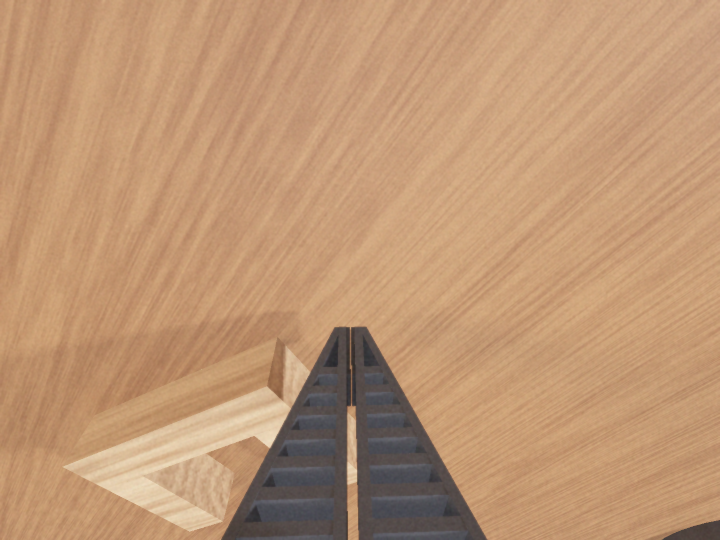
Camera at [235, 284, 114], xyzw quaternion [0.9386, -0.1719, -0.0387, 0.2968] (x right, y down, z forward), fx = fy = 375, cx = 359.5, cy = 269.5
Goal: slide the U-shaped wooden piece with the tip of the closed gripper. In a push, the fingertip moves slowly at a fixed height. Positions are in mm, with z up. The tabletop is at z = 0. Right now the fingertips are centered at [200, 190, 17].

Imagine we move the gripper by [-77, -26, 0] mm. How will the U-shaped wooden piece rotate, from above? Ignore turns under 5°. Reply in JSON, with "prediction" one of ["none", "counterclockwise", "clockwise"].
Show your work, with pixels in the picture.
The push goes from [350, 342] to [207, 427].
In the picture, it goes mostly left.
The center of mass is at [216, 438]. Projected to the push's height, it's at [214, 447].
The push's line passes above the center of mass.
Pushing left, above the center of mass, turns it counterclockwise.
Answer: {"prediction": "counterclockwise"}

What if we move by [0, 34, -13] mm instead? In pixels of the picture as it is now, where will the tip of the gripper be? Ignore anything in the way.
[315, 251]

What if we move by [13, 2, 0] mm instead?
[383, 328]

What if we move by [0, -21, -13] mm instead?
[368, 352]

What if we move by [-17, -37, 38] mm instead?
[343, 507]

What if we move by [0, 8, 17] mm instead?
[341, 364]
